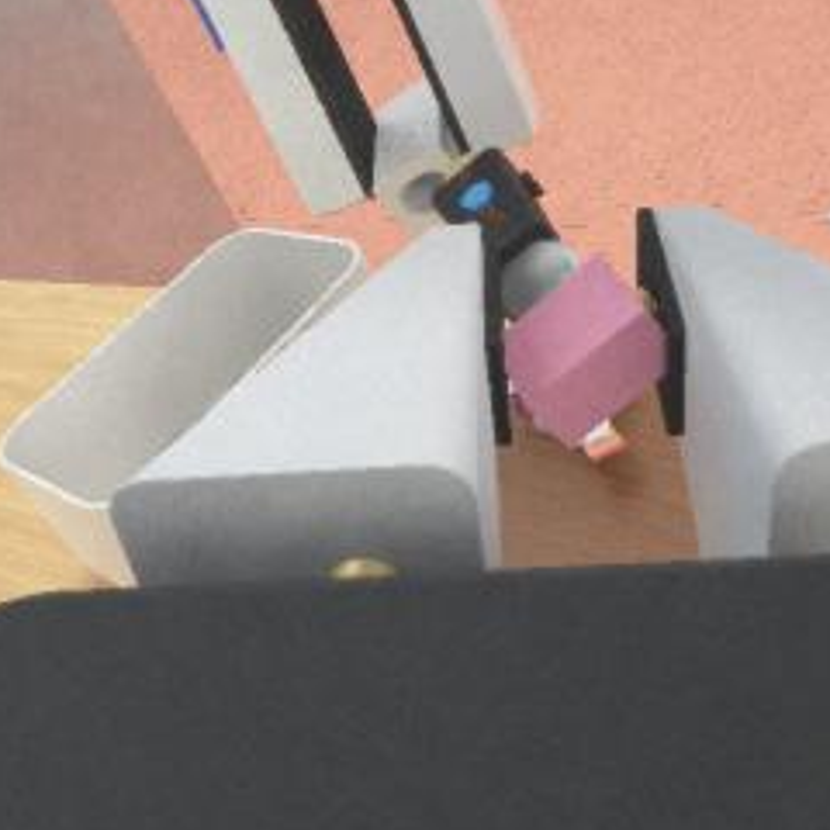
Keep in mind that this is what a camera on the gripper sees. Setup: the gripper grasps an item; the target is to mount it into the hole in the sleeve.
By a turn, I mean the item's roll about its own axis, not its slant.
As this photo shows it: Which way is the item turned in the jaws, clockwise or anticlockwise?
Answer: Anticlockwise
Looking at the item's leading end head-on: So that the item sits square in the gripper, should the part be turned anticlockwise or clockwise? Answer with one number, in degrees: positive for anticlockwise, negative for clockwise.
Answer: 33
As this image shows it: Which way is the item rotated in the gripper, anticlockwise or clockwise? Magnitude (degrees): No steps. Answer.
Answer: Anticlockwise, 33°
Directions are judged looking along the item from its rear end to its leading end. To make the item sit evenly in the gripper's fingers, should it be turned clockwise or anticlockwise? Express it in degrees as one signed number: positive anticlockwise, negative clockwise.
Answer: -33
